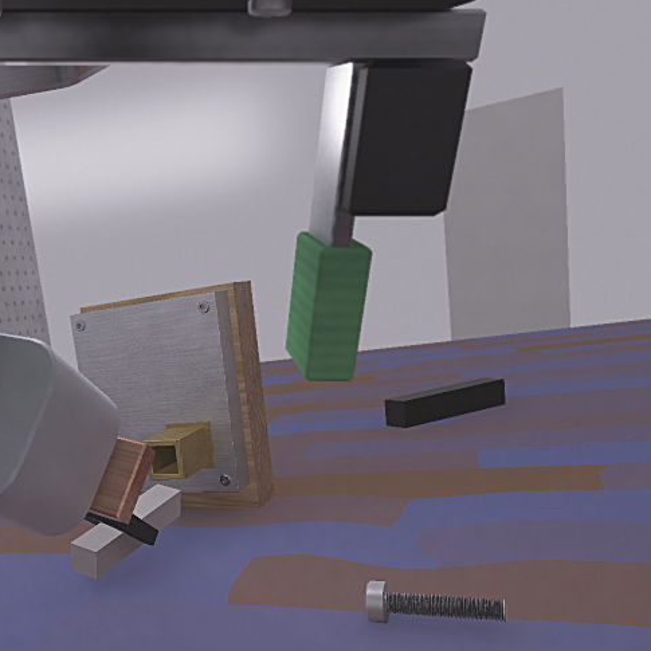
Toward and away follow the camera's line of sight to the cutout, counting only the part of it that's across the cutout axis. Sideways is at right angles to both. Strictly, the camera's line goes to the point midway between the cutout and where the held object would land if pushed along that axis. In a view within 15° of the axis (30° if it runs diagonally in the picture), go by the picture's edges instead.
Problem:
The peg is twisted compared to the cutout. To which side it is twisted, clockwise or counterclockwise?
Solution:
Clockwise
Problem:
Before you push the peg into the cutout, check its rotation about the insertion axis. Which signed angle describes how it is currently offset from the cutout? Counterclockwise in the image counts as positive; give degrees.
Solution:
-13°
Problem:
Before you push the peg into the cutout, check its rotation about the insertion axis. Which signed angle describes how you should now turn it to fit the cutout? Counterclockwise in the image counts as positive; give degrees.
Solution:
+13°
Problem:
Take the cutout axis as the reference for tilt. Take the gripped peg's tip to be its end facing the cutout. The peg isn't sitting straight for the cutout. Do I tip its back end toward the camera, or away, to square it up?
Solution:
Toward
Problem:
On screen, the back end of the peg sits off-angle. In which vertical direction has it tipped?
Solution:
Down
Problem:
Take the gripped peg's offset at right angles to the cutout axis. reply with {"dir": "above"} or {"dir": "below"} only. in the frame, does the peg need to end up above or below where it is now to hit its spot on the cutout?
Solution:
{"dir": "above"}
